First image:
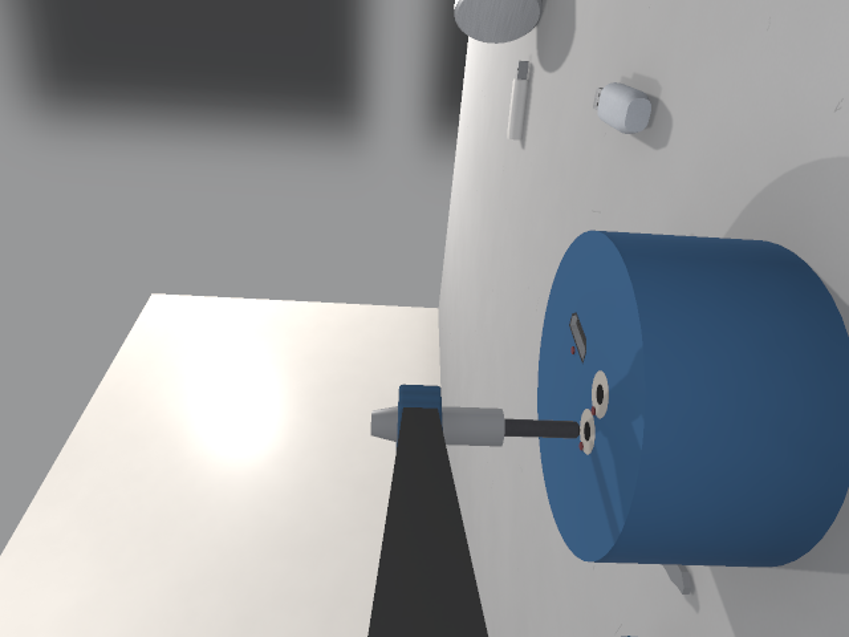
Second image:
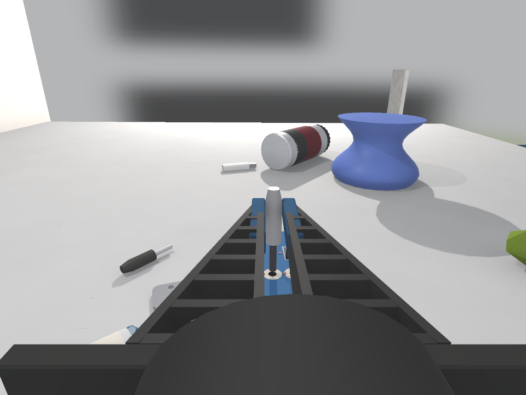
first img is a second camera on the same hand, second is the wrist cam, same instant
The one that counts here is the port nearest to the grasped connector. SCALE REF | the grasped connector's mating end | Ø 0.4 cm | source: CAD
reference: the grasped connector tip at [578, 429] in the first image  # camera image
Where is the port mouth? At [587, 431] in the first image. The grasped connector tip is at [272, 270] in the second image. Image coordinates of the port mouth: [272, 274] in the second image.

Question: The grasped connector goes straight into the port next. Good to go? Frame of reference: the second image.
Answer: Yes. It's lined up and straight, so guide it straight in.
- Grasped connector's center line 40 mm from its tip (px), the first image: [405, 424]
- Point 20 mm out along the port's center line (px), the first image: [501, 427]
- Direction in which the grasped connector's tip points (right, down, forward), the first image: [1.00, 0.04, 0.05]
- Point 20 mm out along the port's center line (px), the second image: [273, 241]
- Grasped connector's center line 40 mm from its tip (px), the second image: [273, 203]
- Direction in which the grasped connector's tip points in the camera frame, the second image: [0.00, 0.93, 0.37]
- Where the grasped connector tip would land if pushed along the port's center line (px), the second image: [272, 273]
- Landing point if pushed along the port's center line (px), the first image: [587, 430]
